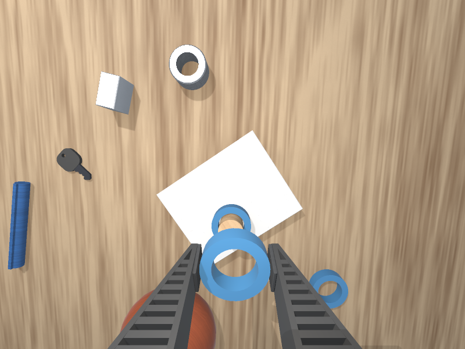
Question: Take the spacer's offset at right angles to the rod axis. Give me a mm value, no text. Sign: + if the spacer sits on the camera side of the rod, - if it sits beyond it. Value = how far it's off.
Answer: 9

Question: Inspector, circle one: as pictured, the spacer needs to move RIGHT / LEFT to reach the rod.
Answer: Left

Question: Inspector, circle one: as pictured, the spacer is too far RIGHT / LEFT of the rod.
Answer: Right

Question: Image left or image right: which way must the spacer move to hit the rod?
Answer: Image left
